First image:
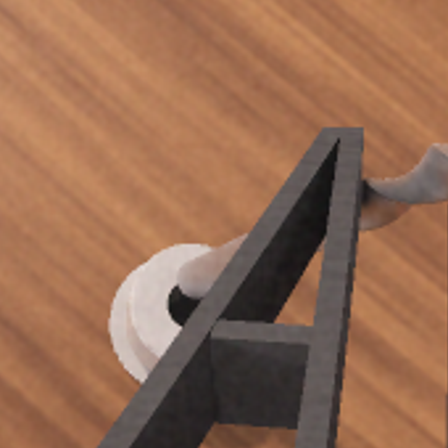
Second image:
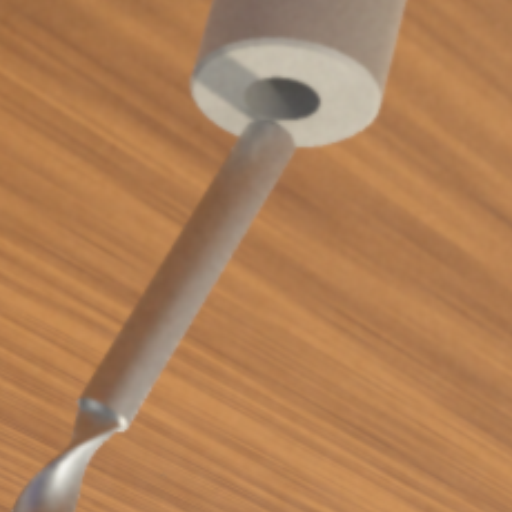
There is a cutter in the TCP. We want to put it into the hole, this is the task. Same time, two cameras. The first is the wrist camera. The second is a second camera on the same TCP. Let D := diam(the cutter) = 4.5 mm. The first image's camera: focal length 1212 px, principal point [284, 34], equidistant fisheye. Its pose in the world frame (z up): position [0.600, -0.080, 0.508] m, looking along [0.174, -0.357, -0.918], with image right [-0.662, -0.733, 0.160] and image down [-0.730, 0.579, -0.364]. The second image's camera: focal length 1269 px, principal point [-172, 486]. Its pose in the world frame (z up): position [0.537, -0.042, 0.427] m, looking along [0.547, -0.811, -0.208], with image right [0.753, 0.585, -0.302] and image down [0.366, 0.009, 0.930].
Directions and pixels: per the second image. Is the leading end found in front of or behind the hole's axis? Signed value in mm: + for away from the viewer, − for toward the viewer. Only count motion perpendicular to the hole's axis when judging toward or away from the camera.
2.7
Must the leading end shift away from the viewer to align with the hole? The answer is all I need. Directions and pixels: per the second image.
No
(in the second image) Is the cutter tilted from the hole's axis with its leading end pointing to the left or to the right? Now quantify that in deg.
15° right
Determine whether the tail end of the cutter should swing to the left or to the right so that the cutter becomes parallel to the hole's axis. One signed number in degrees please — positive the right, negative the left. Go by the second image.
15
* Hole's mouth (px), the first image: [192, 304]
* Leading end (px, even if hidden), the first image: [193, 279]
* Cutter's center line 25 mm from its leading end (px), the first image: [279, 243]
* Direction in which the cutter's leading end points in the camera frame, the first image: [-0.41, 0.32, 0.85]
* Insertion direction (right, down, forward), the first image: [-0.16, 0.36, 0.92]
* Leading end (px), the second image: [272, 135]
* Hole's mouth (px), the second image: [281, 99]
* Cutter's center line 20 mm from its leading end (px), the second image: [152, 331]
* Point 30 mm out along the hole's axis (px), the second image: [191, 440]
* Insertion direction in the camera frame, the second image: [0.30, -0.93, 0.21]
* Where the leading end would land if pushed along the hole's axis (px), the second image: [277, 117]
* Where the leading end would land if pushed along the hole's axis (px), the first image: [192, 282]
